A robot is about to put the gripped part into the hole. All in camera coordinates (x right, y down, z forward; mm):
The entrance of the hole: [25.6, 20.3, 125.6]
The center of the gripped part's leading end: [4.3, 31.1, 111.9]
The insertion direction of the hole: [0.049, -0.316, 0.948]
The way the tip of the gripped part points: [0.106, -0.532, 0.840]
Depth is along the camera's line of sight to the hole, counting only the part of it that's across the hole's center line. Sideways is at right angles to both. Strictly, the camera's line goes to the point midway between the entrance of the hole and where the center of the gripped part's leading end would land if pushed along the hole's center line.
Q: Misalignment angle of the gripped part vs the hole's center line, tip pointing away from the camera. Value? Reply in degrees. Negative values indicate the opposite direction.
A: -13
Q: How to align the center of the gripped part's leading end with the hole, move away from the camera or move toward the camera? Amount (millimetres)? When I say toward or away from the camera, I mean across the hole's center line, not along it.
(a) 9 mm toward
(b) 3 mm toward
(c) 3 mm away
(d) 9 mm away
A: b
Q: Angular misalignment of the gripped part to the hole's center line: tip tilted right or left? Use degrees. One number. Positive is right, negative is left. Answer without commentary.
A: 5
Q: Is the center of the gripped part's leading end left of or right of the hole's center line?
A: left
